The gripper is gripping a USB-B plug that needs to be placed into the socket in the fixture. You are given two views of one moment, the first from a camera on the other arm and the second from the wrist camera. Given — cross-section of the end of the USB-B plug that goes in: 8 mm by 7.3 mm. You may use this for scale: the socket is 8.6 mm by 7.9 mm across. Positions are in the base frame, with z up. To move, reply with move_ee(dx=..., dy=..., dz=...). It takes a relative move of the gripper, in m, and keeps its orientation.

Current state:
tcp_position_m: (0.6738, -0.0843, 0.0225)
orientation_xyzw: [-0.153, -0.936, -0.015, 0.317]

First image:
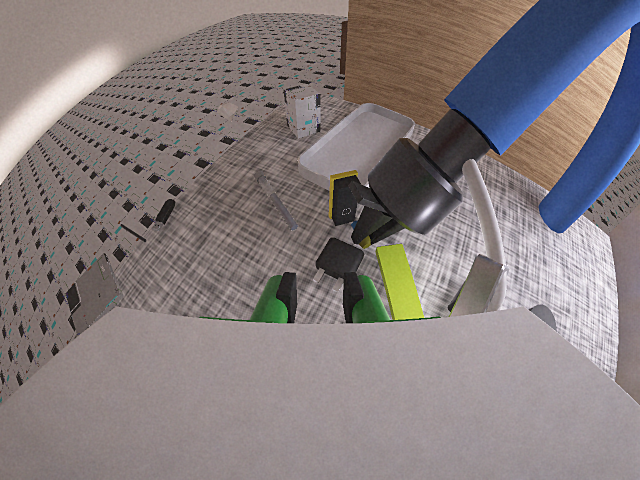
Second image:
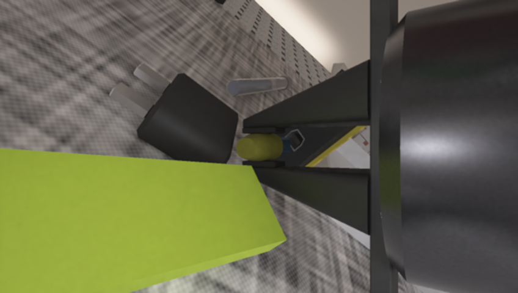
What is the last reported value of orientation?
[-0.153, -0.936, -0.015, 0.317]
